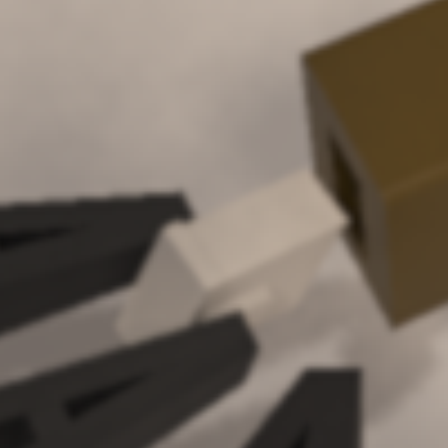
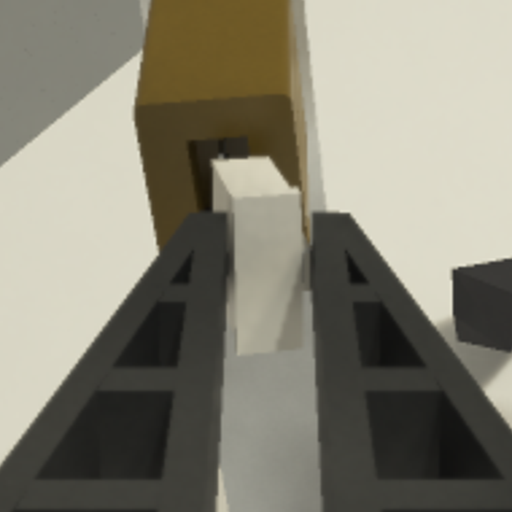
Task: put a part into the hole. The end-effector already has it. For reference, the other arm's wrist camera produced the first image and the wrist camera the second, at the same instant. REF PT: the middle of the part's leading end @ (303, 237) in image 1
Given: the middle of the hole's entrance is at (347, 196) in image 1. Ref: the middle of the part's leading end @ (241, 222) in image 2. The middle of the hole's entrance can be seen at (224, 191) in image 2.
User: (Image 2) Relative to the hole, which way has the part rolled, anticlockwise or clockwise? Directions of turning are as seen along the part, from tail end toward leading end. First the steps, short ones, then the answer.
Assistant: Across its leading end, its midline runs from (213, 224) to (269, 220)
Matched to the hole, that would run from (213, 227) to (268, 217)
So it's rolled about 7° clockwise
So: clockwise
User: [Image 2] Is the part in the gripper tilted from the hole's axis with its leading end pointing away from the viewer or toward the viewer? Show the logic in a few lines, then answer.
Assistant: Leading end at (241, 222)
10 mm back along its center line: (256, 250)
If it were straight, that would be at (239, 282)
The difference has a component of 26.5 px toward the viewer
At about 6.8 px/mm, that's 26.5 / 6.8 = 3.9 mm
Its tail end leans asin(3.9 / 10) = 23° that way, so its leading end points away from the viewer
So: away
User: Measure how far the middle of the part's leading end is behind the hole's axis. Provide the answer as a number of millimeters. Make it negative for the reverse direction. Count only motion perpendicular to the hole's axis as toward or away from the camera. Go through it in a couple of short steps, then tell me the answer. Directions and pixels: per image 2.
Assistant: Image 2: leading end at (241, 222), hole at (224, 191)
Image 1: leading end at (303, 237), hole at (347, 196)
Let g be the gap along the axis, d the offset away from image 2's camera, and s the offset to the right in image 2
s ≈ 2.1 mm
In image 2 it looks 3.5 mm out along the axis: 0.64 g + 0.77 d - 0.01 s = 3.5
In image 1 it looks 5.6 mm out along the axis: 0.98 g + 0.16 d - 0.06 s = 5.6
Solving: g = 5.9 mm, d = -0.3 mm
So: -0.3
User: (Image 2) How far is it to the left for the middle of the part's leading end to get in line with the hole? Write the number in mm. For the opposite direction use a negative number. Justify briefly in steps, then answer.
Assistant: Leading end at (241, 222), hole at (224, 191)
Gap along the axis ≈ 5.8 mm
Pushed straight in, it lands at (242, 190)
Its miss has a component of 17.6 px to the right
Scale that way ≈ 8.19 px/mm
Offset = 17.6 / 8.19 = 2.1 mm
So: +2.1
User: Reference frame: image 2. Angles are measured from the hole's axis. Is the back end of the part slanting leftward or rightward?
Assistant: It slants rightward.
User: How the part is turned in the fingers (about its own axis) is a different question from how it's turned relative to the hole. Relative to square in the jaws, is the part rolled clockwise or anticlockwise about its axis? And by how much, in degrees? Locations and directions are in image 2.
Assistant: anticlockwise, 1 deg
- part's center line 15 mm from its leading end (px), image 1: (182, 297)
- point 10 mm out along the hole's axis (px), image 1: (255, 237)
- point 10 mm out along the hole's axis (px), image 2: (221, 247)
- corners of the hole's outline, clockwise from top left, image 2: (186, 141), (247, 136), (261, 240), (203, 244)
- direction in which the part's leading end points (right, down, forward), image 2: [-0.18, -0.10, 0.98]
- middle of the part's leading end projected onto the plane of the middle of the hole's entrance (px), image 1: (357, 213)
